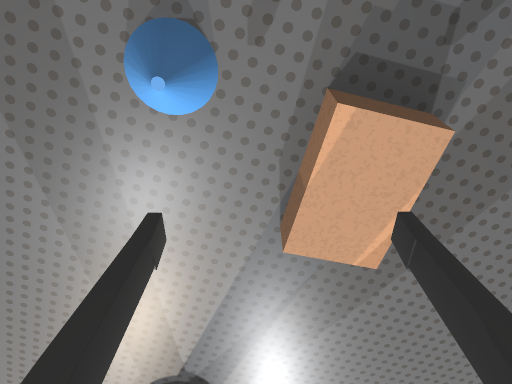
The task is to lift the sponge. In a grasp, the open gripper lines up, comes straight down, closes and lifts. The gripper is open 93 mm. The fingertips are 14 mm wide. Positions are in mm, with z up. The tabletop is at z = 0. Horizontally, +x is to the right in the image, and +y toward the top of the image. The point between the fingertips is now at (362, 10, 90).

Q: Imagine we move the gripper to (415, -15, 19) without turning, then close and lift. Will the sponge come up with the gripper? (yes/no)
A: yes

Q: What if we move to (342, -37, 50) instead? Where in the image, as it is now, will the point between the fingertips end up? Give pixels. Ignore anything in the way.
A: (237, 251)

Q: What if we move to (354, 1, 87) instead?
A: (260, 239)

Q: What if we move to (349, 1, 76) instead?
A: (248, 225)

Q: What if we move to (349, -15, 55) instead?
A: (248, 225)

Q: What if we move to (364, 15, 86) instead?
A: (284, 211)

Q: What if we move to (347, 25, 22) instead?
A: (246, 130)

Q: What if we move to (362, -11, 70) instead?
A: (275, 236)
